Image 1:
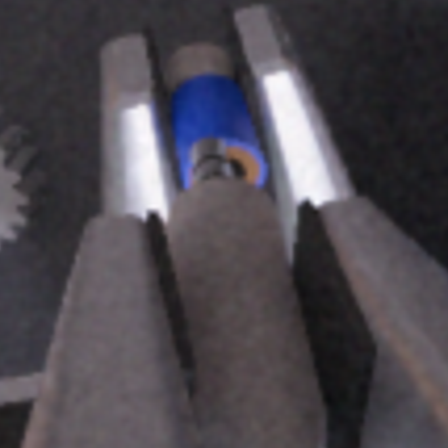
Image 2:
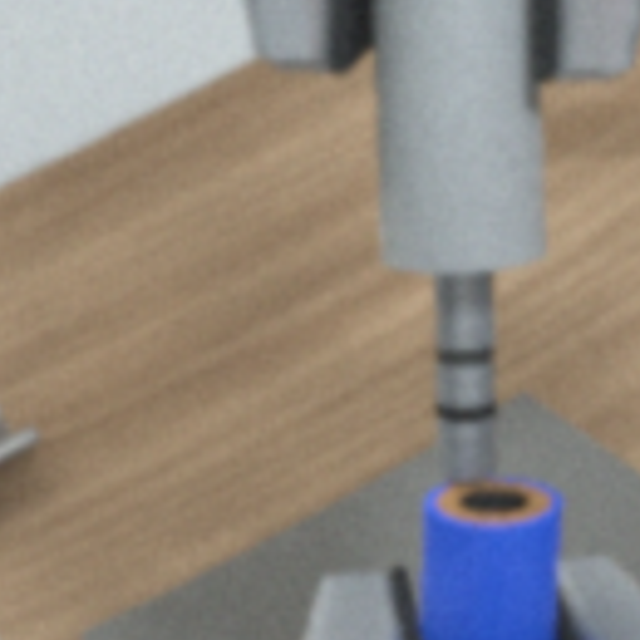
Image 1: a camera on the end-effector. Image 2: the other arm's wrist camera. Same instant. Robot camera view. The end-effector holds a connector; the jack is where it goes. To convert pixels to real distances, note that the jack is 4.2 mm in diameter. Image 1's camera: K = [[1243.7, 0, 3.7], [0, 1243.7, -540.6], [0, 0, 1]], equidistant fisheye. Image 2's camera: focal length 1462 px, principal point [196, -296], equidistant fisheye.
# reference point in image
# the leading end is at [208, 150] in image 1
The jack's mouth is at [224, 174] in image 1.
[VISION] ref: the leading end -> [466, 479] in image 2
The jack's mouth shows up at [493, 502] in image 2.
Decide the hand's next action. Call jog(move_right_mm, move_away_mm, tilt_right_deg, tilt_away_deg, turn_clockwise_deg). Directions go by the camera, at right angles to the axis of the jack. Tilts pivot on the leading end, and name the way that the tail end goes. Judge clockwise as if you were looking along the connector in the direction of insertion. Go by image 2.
jog(1.6, -3.1, 2, -2, 0)
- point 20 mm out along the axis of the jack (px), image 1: [254, 292]
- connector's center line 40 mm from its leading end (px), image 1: [250, 413]
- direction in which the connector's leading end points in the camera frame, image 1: [0.08, 0.06, 0.99]
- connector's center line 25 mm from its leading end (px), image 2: [457, 70]
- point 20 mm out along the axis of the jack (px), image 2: [503, 168]
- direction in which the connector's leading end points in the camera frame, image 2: [0.04, 0.98, -0.19]
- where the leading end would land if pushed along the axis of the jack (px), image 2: [466, 482]
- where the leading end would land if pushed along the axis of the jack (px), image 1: [208, 149]
